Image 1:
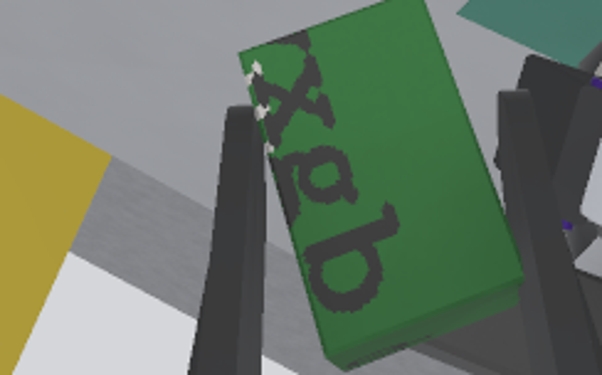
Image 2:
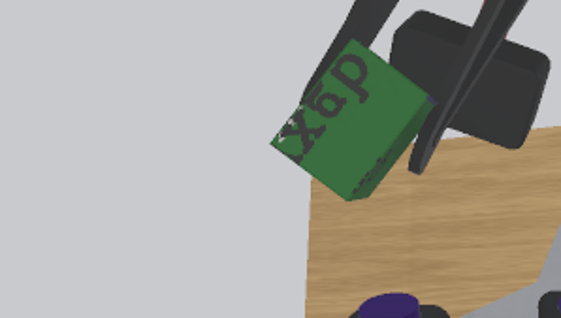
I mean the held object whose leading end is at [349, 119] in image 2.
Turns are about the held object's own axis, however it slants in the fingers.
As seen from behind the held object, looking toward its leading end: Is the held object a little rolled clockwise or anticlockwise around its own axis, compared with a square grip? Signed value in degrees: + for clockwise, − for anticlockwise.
-16
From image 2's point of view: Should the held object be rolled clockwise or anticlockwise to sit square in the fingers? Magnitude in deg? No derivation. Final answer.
anticlockwise, 16 degrees
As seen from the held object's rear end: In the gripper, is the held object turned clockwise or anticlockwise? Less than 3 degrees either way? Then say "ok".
anticlockwise
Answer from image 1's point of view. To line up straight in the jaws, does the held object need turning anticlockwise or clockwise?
clockwise
